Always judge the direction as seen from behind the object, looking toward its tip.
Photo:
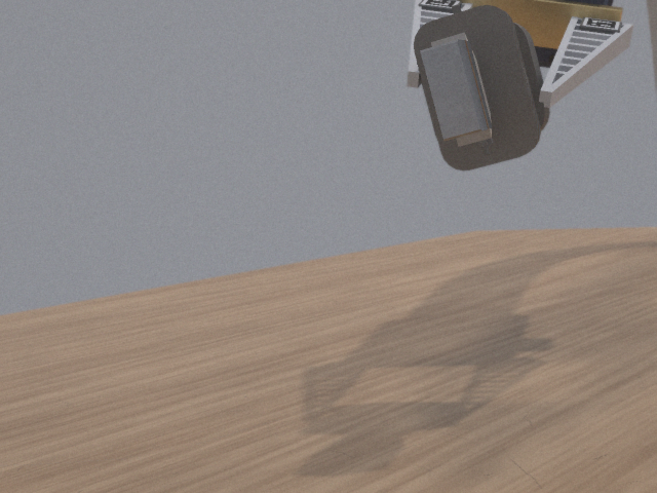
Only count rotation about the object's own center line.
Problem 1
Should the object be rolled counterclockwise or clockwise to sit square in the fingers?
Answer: Counterclockwise
